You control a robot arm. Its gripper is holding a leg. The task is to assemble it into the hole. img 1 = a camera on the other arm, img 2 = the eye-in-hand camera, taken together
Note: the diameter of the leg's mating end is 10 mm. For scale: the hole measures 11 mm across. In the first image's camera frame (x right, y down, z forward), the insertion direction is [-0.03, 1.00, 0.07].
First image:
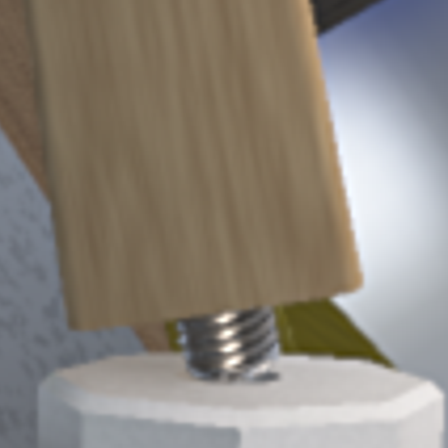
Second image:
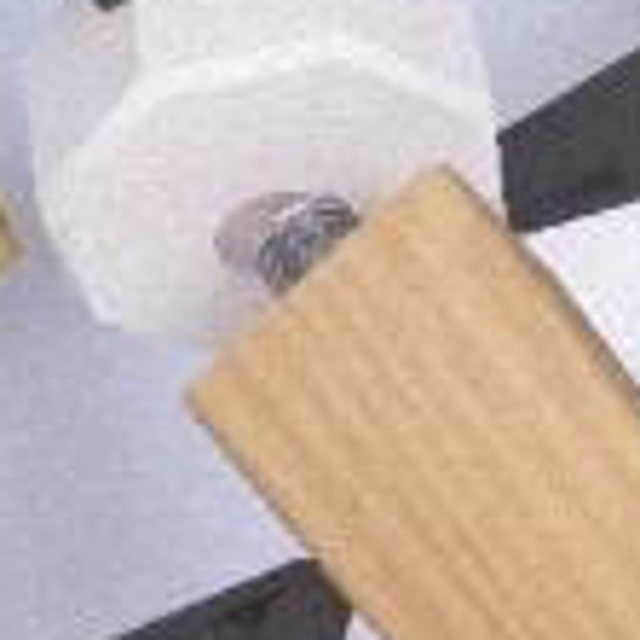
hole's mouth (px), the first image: [228, 375]
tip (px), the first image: [233, 361]
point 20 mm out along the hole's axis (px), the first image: [233, 183]
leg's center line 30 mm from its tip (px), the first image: [185, 83]
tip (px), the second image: [301, 236]
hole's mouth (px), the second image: [277, 234]
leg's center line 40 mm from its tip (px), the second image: [577, 584]
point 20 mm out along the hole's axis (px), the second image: [316, 427]
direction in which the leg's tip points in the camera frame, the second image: [-0.60, -0.67, 0.44]
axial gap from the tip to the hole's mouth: 1.8 mm
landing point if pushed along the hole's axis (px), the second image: [298, 220]
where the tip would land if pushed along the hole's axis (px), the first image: [232, 379]

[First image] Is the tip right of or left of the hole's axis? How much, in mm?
right, 0.4 mm

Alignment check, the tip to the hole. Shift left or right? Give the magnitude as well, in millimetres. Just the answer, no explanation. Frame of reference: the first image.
left, 0.4 mm

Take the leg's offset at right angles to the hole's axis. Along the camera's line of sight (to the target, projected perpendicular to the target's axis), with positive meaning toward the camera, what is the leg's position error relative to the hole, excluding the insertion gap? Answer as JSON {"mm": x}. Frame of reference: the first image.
{"mm": 2.3}

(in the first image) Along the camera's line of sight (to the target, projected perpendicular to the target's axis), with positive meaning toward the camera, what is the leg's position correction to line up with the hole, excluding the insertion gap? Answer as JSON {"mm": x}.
{"mm": -2.3}

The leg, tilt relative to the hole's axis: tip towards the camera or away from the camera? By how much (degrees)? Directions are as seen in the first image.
away, 19°

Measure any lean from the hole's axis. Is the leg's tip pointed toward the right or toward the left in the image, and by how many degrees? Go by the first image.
Toward the right, 10°

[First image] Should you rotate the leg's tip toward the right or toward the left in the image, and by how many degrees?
Toward the left, 10°

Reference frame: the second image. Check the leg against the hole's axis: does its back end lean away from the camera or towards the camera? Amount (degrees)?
away, 1°
